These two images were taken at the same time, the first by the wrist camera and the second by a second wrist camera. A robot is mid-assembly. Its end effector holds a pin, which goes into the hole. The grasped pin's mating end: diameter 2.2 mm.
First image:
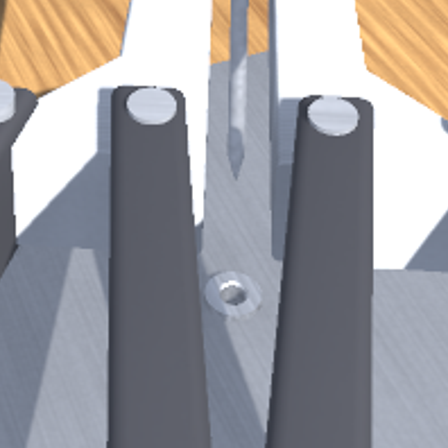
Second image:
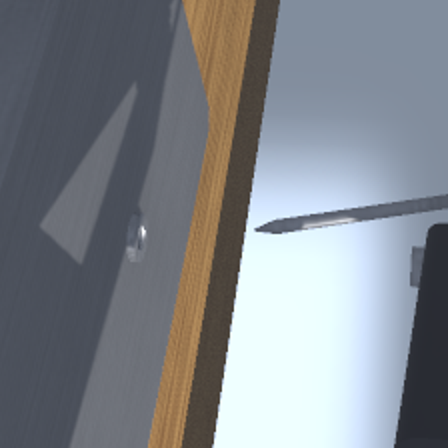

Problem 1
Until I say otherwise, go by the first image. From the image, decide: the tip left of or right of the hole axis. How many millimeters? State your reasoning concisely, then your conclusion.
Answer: Tip at (235, 179), hole at (233, 293)
Gap along the axis ≈ 16.8 mm
Pushed straight in, it lands at (232, 275)
Its miss has a component of 1.8 px left
Scale that way ≈ 7.61 px/mm
Offset = 1.8 / 7.61 = 0.2 mm
Answer: Left, 0.2 mm

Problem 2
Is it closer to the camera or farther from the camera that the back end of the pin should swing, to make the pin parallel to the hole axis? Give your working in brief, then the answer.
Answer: Tip at (235, 179)
20 mm back along its center line: (238, 29)
If it were straight, that would be at (240, 54)
The difference has a component of 31.4 px farther from the camera
At about 4.99 px/mm, that's 31.4 / 4.99 = 6.3 mm
Its back end leans asin(6.3 / 20) = 18° that way, so its tip points closer to the camera
Answer: Closer

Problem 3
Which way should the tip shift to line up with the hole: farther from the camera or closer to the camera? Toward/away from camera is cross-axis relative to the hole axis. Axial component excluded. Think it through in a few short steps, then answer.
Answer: The first image: tip at (235, 179), hole at (233, 293)
The second image: tip at (253, 230), hole at (141, 237)
Let g be the gap along the axis, d the offset away from the first image's camera, and s the offset to the right in the first image
s ≈ -0.2 mm
In the first image it looks 13.7 mm out along the axis: 0.69 g + 0.73 d = 13.7
In the second image it looks 16.8 mm out along the axis: 0.97 g + 0.21 d + 0.15 s = 16.8
Solving: g = 16.7 mm, d = 3.0 mm
Answer: Closer
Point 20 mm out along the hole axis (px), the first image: (237, 176)
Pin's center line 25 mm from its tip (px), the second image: (412, 206)
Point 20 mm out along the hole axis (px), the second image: (271, 243)
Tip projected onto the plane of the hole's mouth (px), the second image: (146, 225)
